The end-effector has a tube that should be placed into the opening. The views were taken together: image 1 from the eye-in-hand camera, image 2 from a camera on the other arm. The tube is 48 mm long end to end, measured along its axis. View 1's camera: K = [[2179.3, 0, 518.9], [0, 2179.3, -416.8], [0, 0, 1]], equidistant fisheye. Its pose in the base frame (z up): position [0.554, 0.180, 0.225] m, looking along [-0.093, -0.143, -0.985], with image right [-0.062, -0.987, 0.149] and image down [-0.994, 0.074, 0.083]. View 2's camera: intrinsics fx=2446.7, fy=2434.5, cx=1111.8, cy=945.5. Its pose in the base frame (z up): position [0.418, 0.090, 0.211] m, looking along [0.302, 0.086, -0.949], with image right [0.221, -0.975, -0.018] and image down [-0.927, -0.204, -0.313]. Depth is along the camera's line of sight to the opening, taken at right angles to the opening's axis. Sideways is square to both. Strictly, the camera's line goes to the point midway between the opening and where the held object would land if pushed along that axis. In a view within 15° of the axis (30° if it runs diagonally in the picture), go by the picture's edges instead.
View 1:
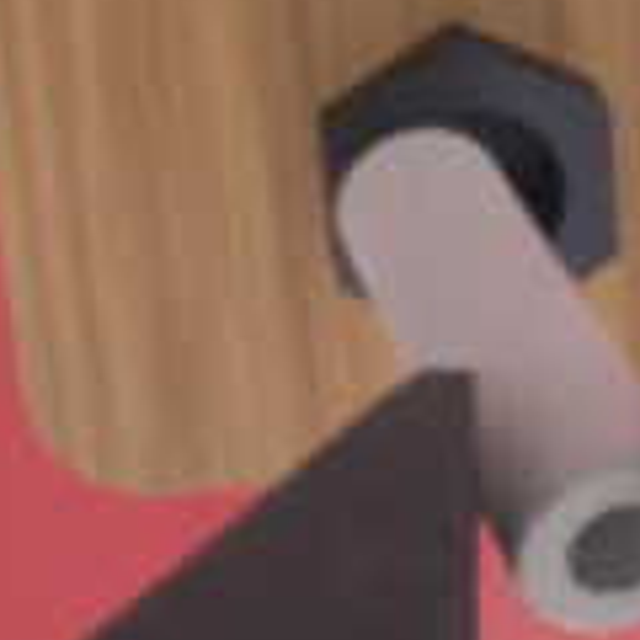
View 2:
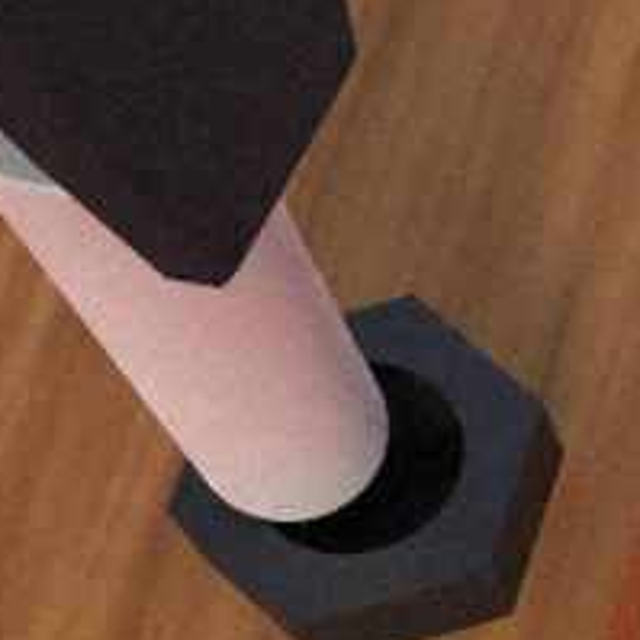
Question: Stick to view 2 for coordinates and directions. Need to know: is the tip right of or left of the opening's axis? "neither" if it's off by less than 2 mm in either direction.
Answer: Left

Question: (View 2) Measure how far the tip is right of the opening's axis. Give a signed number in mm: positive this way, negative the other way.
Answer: -2.8

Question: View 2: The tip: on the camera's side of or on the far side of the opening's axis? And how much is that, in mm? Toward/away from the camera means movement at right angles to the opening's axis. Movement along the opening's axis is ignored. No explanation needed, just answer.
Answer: Far side, 3.6 mm

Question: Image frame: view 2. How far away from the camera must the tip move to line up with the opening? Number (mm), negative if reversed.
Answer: -3.6

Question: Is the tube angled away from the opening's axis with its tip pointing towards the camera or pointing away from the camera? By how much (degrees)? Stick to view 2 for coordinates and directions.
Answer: Away, 11°

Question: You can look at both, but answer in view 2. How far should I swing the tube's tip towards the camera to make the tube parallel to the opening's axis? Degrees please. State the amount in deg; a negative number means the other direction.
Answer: 11
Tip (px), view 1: (420, 205)
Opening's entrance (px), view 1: (474, 198)
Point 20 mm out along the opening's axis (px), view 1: (510, 295)
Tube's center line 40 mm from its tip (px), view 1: (579, 478)
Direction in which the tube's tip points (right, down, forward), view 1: [-0.29, -0.19, 0.94]
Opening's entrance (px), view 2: (355, 456)
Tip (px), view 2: (289, 429)
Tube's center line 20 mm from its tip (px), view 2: (212, 306)
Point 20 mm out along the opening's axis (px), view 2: (254, 294)
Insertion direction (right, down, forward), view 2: [0.02, 0.31, 0.95]
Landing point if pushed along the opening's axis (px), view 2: (296, 439)
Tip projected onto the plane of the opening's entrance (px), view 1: (418, 199)

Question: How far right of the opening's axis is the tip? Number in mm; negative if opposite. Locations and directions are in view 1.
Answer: -4.3
